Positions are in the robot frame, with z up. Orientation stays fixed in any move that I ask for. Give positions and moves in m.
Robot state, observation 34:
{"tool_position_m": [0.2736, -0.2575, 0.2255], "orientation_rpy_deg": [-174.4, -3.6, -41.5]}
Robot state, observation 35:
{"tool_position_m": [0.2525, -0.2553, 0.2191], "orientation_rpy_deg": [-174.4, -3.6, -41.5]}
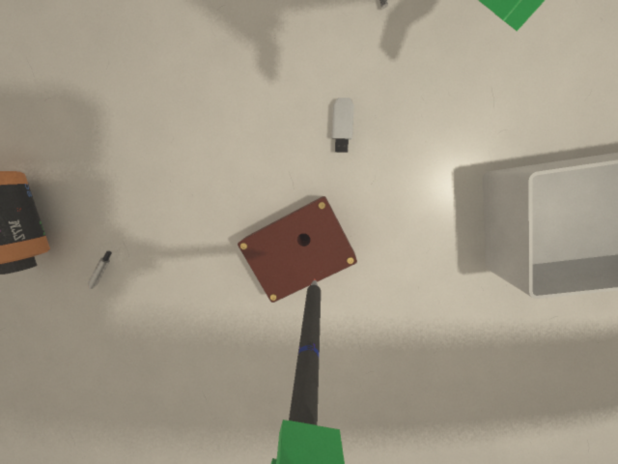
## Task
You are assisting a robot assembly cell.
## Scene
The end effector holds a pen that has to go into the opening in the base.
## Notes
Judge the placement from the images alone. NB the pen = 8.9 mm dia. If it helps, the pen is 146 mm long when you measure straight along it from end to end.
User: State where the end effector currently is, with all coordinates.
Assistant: [0.2525, -0.2553, 0.2191]
